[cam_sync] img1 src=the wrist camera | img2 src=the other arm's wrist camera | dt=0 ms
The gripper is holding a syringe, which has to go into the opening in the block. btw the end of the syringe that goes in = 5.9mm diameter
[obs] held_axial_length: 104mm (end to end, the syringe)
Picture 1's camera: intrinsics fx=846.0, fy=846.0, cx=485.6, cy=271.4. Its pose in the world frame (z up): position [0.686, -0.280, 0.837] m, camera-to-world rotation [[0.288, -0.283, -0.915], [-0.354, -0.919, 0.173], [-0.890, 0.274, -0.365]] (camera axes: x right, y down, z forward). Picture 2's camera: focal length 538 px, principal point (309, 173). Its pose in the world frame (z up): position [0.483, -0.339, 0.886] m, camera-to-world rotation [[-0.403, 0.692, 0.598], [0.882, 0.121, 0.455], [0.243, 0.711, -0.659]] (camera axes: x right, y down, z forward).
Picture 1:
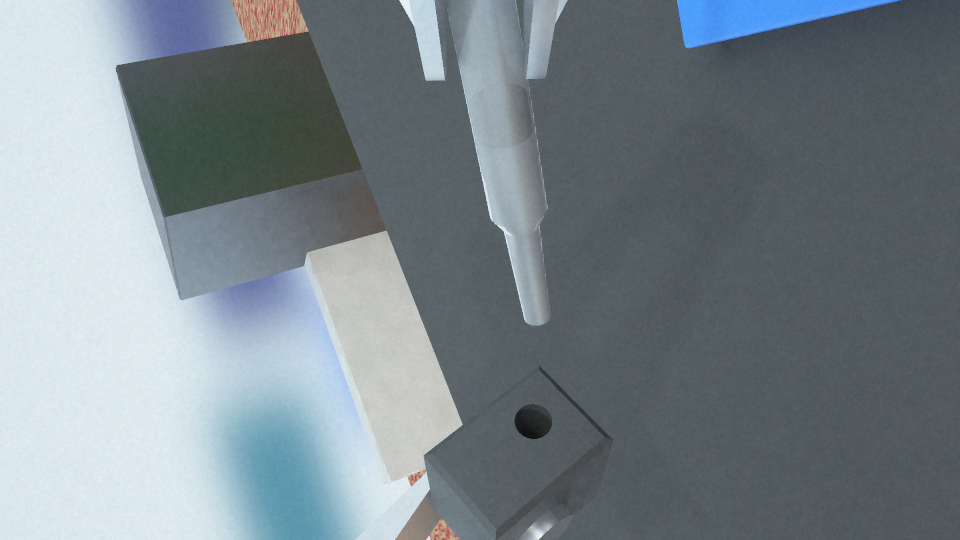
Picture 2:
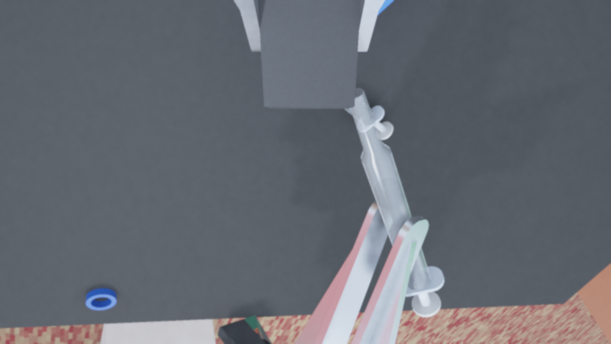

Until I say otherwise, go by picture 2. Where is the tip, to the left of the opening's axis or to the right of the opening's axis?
right

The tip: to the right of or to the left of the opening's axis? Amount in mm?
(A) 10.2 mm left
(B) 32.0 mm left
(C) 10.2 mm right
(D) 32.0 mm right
C

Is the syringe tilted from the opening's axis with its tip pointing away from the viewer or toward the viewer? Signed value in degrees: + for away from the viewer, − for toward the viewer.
-5

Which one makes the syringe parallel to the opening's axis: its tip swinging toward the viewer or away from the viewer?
away

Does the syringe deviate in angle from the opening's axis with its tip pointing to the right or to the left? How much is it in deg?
left, 19°

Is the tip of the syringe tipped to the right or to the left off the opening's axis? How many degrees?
left, 19°

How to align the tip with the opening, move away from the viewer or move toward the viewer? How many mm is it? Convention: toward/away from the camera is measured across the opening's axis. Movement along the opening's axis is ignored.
toward, 10.7 mm

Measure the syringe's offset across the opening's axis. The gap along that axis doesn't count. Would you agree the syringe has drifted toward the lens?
No
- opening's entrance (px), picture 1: (533, 421)
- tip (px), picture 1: (537, 316)
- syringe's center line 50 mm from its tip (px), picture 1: (490, 53)
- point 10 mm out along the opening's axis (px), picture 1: (535, 396)
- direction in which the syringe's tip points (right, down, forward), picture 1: [0.17, 0.77, 0.62]
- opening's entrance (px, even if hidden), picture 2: (316, 71)
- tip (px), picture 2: (355, 93)
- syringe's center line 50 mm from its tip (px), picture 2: (395, 214)
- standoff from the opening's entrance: 11.6 mm
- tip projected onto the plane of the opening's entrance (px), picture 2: (357, 53)
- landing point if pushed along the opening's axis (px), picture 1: (535, 348)
